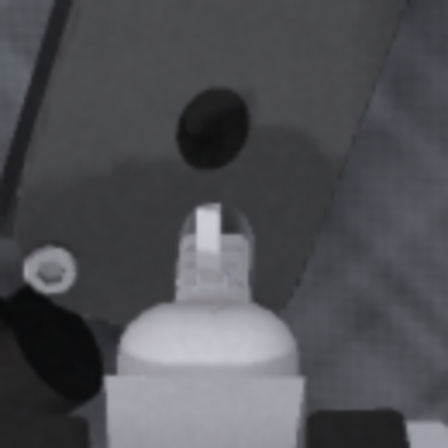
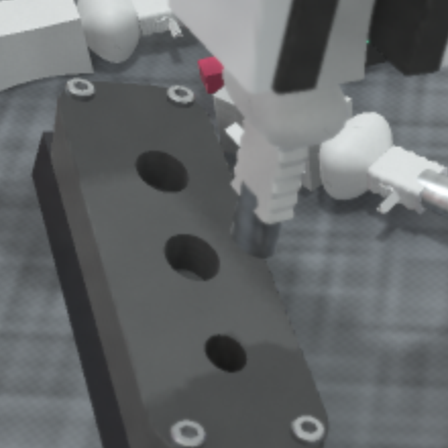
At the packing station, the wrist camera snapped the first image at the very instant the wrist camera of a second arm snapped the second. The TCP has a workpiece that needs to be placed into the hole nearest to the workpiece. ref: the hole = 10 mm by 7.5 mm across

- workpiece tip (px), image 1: (216,242)
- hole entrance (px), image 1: (213,129)
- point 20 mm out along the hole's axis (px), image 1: (216,215)
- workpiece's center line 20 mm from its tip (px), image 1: (211,356)
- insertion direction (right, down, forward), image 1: [-0.03, -0.43, 0.90]
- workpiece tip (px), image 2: (253,241)
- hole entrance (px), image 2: (225,353)
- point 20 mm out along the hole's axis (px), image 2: (247,267)
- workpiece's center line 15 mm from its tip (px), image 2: (269,168)
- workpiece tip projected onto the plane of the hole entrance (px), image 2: (225,353)
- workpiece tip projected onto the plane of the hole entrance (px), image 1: (212,129)
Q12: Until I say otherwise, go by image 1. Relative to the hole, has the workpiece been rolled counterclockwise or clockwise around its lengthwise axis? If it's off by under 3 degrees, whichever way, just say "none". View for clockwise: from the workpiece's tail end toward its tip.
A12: counterclockwise
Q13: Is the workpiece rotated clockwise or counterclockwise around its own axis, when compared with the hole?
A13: counterclockwise
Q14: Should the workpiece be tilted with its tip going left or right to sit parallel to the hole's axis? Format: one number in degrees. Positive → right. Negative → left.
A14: -2.3
